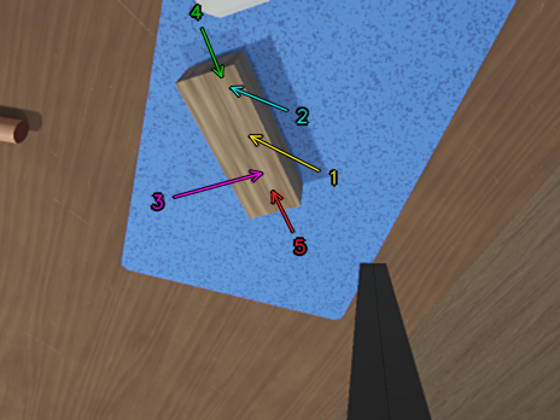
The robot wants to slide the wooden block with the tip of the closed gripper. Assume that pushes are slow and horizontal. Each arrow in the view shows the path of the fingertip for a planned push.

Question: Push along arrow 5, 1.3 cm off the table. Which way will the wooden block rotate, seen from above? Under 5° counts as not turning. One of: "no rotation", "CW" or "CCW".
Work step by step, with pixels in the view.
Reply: The push goes from (292, 231) to (272, 191).
In the view, it goes mostly up.
The center of mass is at (246, 139).
The push's line passes through the center of mass.
Pushing up, through the center of mass, slides it with almost no turn.
Answer: no rotation
